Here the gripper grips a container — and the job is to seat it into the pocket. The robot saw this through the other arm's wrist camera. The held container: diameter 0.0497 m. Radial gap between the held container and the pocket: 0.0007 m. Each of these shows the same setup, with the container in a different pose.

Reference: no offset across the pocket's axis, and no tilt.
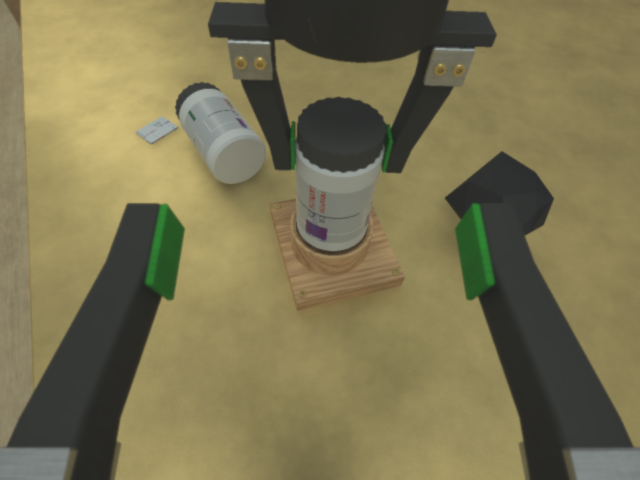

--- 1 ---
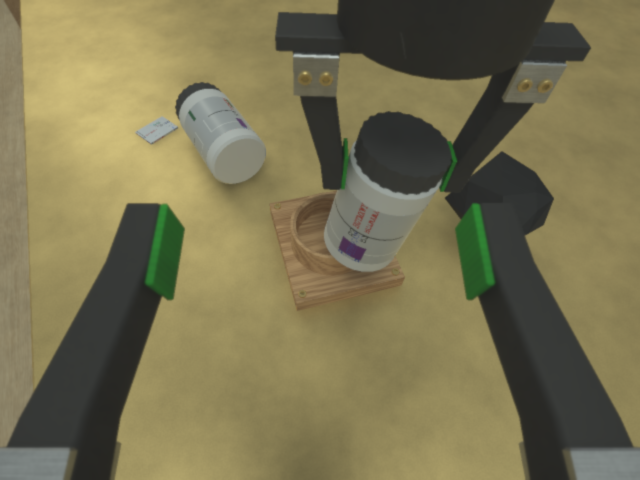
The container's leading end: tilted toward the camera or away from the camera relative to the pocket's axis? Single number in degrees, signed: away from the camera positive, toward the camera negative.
-2

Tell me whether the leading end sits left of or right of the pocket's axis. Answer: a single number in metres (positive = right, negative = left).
0.0208

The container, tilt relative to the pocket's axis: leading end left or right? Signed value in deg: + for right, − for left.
-8
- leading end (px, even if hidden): [359, 240]
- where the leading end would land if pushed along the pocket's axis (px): [358, 245]

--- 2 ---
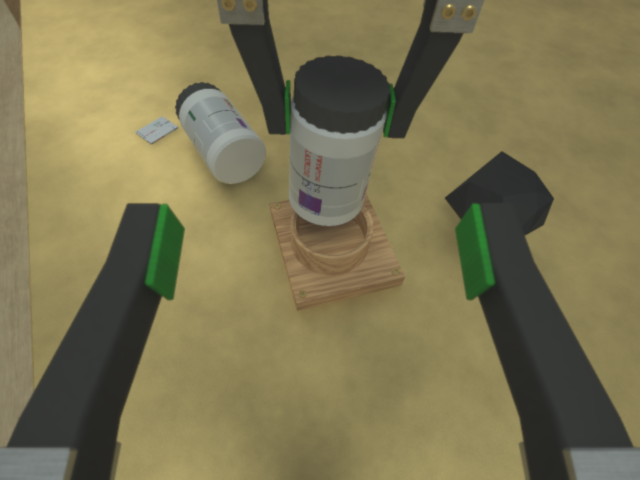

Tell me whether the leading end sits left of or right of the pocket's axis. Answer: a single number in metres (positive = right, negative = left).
-0.0056

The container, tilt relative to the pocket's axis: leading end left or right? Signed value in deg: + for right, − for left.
-3
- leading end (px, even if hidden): [325, 197]
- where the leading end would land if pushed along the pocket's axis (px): [324, 217]

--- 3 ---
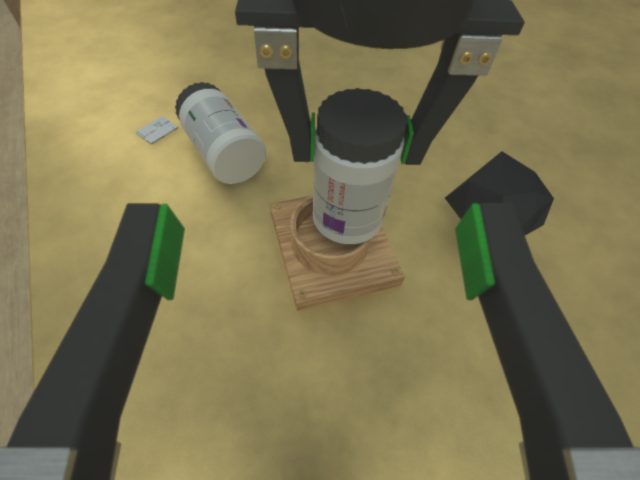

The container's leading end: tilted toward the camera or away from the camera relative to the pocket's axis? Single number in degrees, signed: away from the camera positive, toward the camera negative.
0

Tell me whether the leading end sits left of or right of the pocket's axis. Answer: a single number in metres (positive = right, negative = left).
0.0105

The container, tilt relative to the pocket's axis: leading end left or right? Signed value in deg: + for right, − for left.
0
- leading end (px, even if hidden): [347, 216]
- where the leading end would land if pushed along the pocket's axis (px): [347, 219]

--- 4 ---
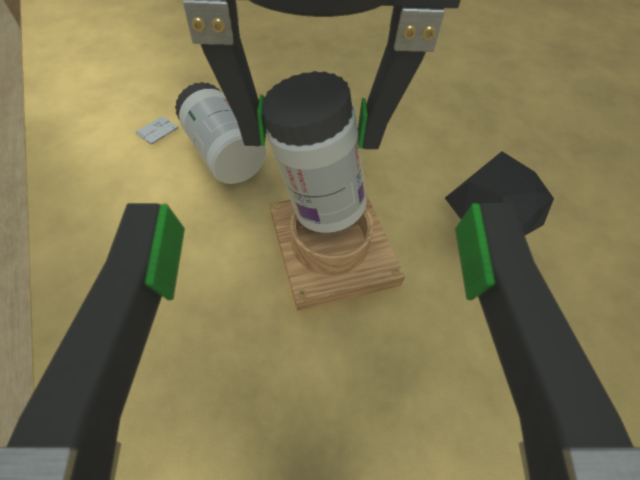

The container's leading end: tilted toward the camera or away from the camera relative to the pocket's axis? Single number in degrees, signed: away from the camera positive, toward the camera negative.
0

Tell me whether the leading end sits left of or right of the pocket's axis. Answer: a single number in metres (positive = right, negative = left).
-0.0020

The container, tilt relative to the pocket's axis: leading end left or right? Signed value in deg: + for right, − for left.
12
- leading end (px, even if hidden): [330, 205]
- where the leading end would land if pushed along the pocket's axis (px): [329, 215]
